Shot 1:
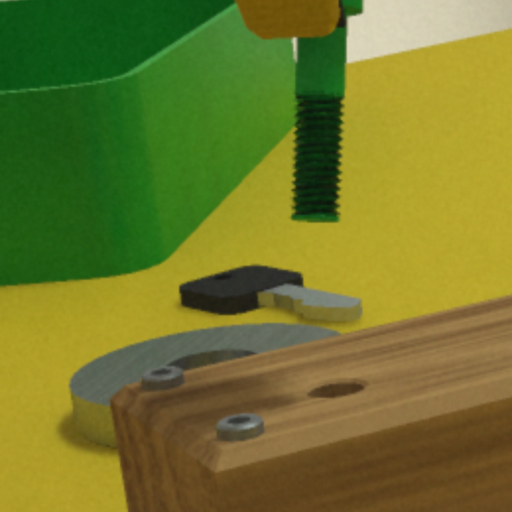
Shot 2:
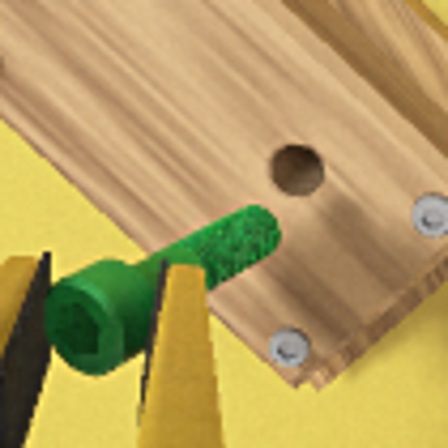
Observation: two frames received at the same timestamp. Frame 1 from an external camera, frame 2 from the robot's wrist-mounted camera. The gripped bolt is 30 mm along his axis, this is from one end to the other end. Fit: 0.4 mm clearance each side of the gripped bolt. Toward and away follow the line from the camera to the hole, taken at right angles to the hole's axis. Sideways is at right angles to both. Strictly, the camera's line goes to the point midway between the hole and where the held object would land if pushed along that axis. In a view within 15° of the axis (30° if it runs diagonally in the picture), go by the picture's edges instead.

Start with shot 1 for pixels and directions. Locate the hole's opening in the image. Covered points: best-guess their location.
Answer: [335, 387]

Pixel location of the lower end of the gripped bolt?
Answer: [315, 220]

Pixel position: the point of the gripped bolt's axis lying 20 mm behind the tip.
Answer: [321, 47]

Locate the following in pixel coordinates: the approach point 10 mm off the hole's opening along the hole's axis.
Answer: [324, 306]

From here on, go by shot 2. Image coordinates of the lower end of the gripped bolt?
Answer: [258, 230]

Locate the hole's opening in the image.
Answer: [296, 172]

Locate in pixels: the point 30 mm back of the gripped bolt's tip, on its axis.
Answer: [78, 329]

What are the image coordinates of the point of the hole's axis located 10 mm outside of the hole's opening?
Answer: [280, 198]

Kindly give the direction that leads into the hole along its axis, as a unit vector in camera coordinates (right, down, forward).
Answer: [0.28, -0.34, 0.90]

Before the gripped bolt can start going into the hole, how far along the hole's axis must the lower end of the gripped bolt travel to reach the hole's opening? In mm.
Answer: 20 mm

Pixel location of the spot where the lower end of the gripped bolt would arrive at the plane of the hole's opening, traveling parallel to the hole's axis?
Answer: [293, 171]

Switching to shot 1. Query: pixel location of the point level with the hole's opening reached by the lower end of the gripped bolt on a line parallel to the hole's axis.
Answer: [336, 386]

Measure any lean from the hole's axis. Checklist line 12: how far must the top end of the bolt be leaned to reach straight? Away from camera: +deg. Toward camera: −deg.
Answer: -17°

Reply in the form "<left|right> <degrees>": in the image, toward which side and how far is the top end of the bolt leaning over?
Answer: right 9

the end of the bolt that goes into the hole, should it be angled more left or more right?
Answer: right
